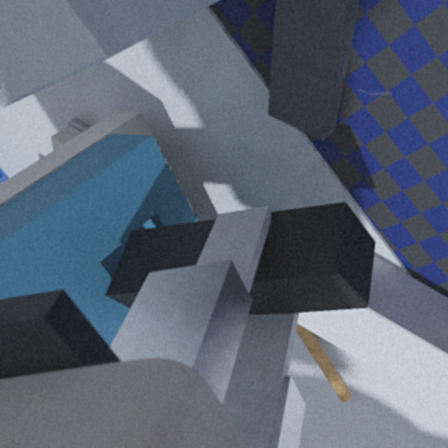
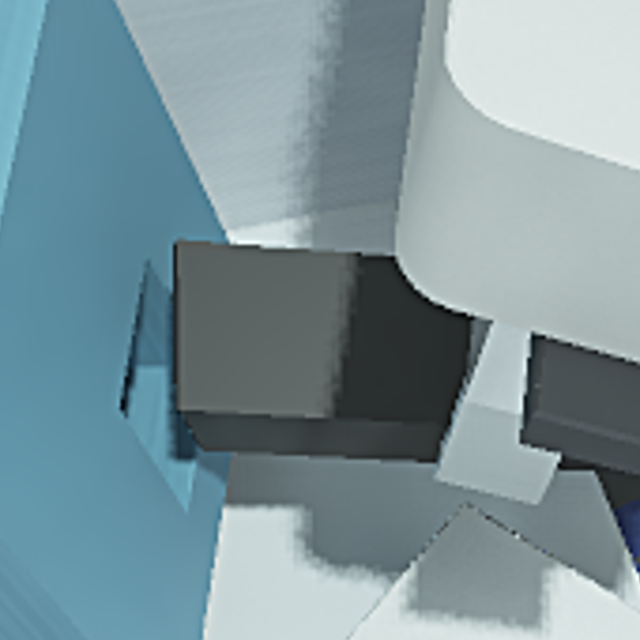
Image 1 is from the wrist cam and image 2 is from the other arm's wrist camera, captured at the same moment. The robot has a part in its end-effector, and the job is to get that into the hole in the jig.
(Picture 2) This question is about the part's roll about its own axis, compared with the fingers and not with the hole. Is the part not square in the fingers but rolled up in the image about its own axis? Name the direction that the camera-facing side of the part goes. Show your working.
Across its tip, its midline runs from (184, 273) to (186, 425)
Square in the fingers, that would run from (188, 286) to (182, 414)
So it's rolled about 20° down in the image
Answer: no

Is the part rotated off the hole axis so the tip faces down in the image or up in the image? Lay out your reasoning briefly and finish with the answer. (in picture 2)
Tip at (185, 349)
30 mm back along its center line: (401, 363)
If it were straight, that would be at (394, 354)
The difference has a component of 8.8 px down in the image
At about 7.37 px/mm, that's 8.8 / 7.37 = 1.2 mm
Its rear end leans asin(1.2 / 30) = 2° that way, so its tip points up in the image
Answer: up

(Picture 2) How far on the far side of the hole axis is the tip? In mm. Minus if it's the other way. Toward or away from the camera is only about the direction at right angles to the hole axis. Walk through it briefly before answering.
Picture 2: tip at (185, 349), hole at (168, 386)
Picture 1: tip at (142, 277), hole at (148, 264)
Let g be the gap along the axis, d the offset away from picture 2's camera, and s the offset downward in picture 2
s ≈ -5.1 mm
In picture 2 it looks 2.7 mm out along the axis: 0.93 g + 0.36 d = 2.7
In picture 1 it looks 4.7 mm across the axis (down is positive): -1.0 d + 0.05 s = 4.7
Solving: g = 4.8 mm, d = -5.0 mm
Answer: -5.0

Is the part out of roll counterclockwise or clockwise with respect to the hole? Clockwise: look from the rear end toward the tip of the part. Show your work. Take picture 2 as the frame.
Across its tip, its midline runs from (184, 273) to (186, 425)
Matched to the hole, that would run from (188, 287) to (182, 413)
So it's rolled about 20° counterclockwise
Answer: counterclockwise

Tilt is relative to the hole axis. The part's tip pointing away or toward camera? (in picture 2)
toward

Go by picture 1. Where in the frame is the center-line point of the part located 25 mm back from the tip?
(205, 271)

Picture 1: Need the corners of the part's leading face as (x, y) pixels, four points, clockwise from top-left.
(130, 233), (174, 263), (154, 319), (105, 294)

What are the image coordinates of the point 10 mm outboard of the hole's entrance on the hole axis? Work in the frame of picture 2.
(236, 388)

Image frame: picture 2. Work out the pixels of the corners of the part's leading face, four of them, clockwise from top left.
(172, 246), (195, 298), (197, 443), (174, 405)

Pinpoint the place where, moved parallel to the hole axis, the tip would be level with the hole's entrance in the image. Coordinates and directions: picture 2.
(151, 348)

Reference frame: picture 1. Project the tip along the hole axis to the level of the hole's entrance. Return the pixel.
(132, 275)

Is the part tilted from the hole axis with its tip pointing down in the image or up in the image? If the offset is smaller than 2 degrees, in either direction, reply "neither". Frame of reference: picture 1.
down

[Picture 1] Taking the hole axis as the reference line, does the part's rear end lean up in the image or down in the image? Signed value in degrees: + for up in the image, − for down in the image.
13
